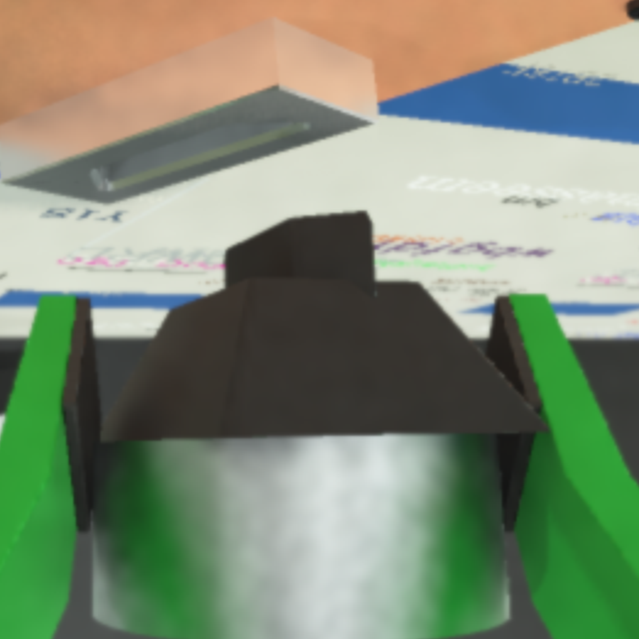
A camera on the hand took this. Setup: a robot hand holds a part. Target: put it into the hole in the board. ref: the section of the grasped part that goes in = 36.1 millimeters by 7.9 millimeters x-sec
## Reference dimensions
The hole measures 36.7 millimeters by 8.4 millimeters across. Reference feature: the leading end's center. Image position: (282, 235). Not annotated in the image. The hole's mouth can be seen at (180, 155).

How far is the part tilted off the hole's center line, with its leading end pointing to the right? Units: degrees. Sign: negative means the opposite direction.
3.1
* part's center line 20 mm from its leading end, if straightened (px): (297, 392)
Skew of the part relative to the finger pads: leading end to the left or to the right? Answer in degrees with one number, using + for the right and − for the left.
-1.2
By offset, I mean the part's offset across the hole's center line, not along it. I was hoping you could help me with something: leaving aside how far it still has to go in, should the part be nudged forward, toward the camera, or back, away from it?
back
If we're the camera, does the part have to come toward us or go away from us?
away from us
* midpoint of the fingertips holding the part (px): (289, 360)
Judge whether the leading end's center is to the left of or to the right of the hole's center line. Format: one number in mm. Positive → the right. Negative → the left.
13
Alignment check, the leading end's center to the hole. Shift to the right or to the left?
left
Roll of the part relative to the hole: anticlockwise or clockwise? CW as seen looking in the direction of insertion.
anticlockwise
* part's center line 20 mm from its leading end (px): (288, 393)
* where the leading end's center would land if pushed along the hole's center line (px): (272, 127)
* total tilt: 4.0°
